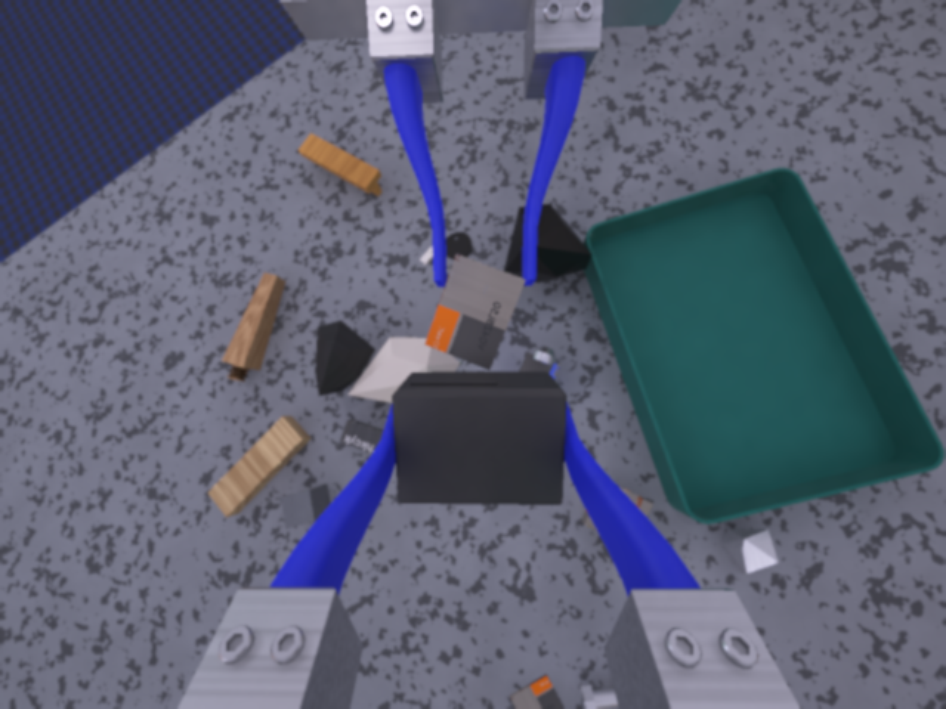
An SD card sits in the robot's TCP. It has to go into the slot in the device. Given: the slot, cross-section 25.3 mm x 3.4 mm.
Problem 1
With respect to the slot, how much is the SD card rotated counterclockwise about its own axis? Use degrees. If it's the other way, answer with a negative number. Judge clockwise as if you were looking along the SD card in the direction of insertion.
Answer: -6
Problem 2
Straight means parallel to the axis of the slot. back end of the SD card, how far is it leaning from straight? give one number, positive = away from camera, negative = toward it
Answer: -3°
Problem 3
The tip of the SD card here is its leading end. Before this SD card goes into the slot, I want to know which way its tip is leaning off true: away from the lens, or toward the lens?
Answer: Away from the lens
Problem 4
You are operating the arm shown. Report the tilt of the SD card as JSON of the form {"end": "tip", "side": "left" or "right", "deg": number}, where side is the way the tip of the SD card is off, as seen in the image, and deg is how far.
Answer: {"end": "tip", "side": "left", "deg": 21}
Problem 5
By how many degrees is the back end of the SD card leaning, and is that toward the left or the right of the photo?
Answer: 21°, toward the right.
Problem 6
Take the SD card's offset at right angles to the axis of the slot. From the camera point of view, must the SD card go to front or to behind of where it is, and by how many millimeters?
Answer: To front, 18.7 mm
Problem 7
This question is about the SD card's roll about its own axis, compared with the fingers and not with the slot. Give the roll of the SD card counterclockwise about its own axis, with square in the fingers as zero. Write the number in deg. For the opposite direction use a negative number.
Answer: -6
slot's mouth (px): (453, 383)
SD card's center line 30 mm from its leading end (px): (488, 272)
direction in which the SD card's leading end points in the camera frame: [-0.35, 0.91, 0.21]
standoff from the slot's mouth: 4.4 mm
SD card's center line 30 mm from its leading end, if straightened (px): (455, 267)
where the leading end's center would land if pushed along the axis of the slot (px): (457, 369)
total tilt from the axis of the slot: 21 degrees
